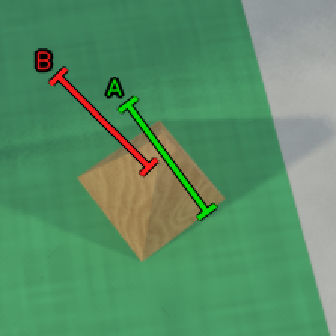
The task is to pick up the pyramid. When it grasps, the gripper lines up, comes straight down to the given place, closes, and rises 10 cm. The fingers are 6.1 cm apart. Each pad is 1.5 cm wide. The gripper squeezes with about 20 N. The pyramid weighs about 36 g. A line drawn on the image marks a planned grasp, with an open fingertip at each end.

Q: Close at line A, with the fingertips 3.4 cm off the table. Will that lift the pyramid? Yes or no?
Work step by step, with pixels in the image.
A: Open fingertips: [127, 104] and [206, 212]
Way in: clear.
The fingers overlap it by 2.2 cm from their tips.
Width at the pads: 2.5 cm
Once gripped, the pads press on it about 20° from head-on.
Weight: about 36 g
Center of mass: [153, 177], 0.6 cm horizontally from the middle of where it's gripped
The pads can hold that.
Answer: Yes
